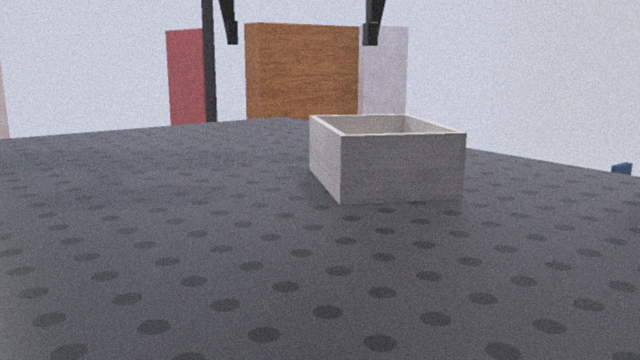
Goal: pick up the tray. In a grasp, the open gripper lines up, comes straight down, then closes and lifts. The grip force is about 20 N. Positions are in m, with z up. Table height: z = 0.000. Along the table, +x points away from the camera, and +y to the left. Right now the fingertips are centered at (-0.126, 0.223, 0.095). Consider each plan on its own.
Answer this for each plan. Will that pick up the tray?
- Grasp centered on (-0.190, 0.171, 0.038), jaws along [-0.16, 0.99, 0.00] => Yes
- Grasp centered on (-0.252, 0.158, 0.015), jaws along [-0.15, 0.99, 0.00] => No
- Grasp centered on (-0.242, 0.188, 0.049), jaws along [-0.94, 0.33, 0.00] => No
